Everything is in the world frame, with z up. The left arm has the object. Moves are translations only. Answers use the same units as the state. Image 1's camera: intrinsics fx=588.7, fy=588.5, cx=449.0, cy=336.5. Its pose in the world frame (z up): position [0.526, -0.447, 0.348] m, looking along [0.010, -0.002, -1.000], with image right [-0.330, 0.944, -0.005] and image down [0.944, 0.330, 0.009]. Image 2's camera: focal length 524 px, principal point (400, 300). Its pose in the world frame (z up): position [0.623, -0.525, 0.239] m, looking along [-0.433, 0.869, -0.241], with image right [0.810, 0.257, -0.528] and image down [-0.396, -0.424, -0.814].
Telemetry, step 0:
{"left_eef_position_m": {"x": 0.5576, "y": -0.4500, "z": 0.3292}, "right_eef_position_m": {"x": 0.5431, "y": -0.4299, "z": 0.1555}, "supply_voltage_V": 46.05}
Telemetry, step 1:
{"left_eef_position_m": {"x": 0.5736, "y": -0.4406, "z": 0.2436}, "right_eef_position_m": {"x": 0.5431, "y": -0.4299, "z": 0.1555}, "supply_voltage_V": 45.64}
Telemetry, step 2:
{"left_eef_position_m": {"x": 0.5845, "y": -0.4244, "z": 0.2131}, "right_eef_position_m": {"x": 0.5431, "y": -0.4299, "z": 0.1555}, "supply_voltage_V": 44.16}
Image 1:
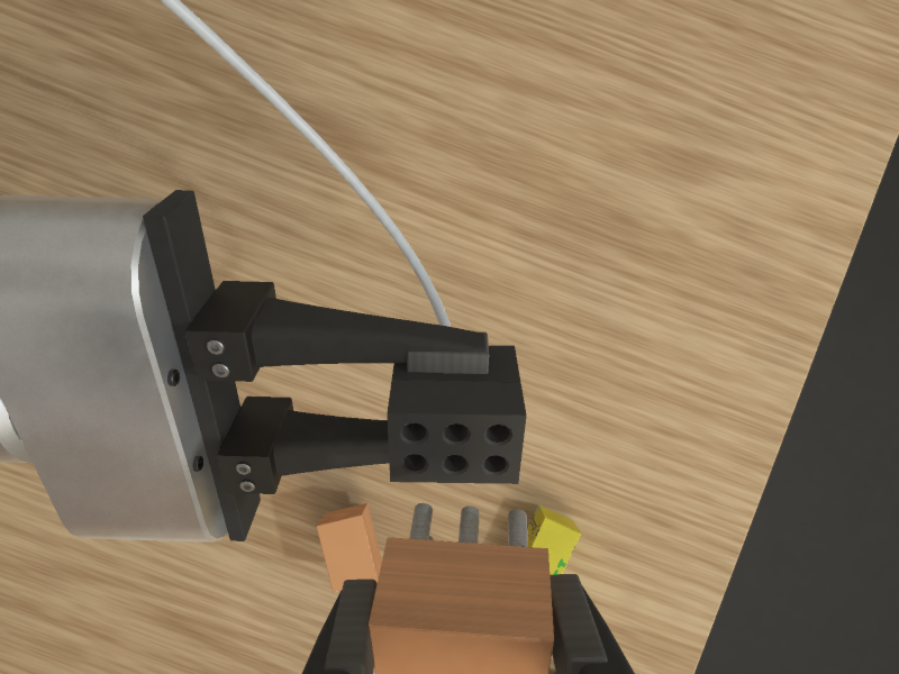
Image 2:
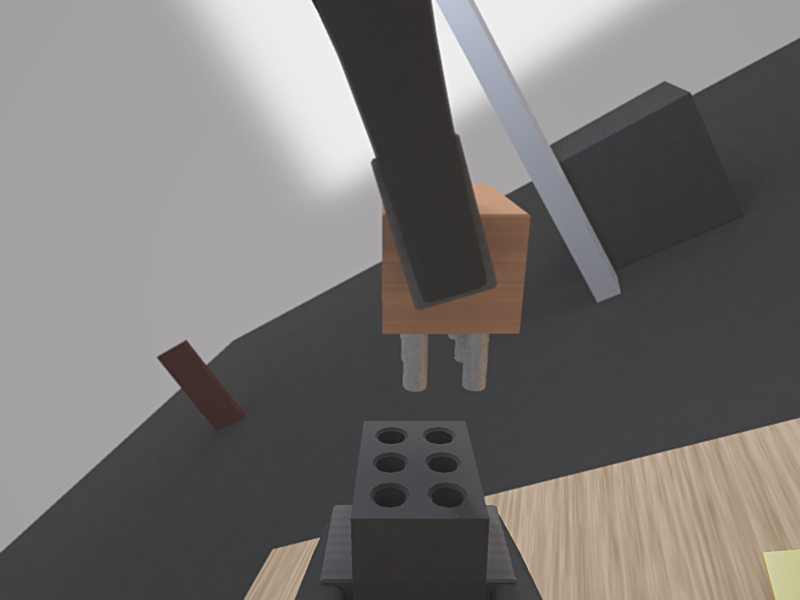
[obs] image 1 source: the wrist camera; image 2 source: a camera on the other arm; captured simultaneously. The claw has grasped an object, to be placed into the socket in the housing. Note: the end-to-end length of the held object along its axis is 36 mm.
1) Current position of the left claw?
{"x": 0.5845, "y": -0.4244, "z": 0.2131}

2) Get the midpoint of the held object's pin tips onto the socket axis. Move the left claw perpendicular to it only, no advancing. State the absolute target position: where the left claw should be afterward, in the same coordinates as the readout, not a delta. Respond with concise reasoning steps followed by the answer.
Now at {"x": 0.5845, "y": -0.4244, "z": 0.2131}
Move by {"x": -0.0027, "y": -0.0047, "z": 0.0026}
x: 0.5845 - 0.0027 = 0.5818
y: -0.4244 - 0.0047 = -0.4291
z: 0.2131 + 0.0026 = 0.2157
So: {"x": 0.5818, "y": -0.4291, "z": 0.2157}

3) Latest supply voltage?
44.16 V
